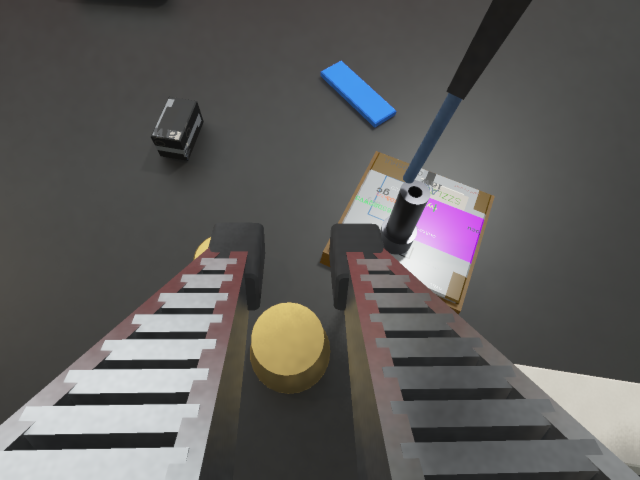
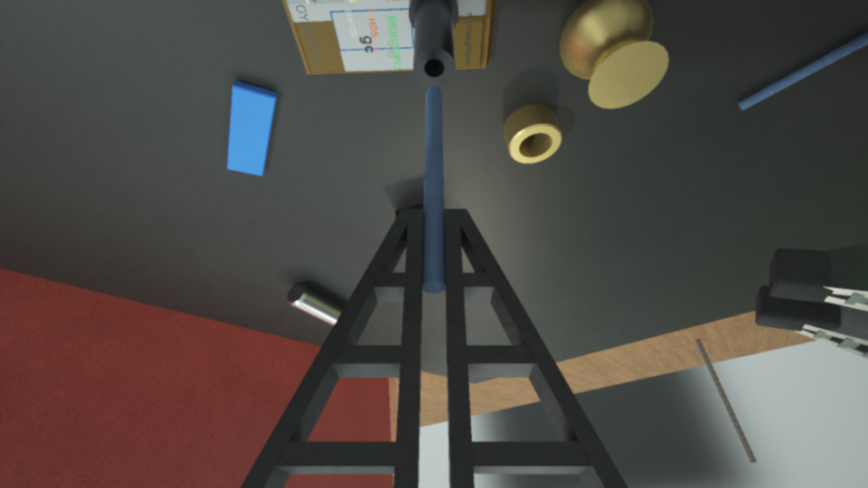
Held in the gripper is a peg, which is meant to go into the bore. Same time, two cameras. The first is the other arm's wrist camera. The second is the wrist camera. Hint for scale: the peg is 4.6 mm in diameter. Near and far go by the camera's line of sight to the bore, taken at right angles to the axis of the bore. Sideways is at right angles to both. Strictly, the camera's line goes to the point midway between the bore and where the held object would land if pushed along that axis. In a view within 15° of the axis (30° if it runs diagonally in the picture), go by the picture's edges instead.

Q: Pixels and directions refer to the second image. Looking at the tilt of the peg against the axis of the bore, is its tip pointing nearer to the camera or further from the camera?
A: further

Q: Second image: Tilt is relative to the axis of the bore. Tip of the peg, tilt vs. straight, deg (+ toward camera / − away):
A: -6°

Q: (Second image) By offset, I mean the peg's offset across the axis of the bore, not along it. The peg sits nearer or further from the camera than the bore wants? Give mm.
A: Further, 4 mm.

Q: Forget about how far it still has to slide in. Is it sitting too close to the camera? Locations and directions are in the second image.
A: No
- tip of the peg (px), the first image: (408, 178)
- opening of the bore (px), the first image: (415, 191)
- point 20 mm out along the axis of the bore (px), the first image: (429, 158)
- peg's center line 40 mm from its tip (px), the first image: (452, 101)
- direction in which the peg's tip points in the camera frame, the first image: [-0.16, 0.47, 0.87]
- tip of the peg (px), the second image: (434, 93)
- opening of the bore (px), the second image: (434, 68)
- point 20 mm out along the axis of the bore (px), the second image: (434, 115)
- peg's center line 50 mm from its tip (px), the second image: (434, 225)
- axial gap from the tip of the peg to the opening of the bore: 5 mm
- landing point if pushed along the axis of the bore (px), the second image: (433, 81)
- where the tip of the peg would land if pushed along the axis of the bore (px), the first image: (405, 187)
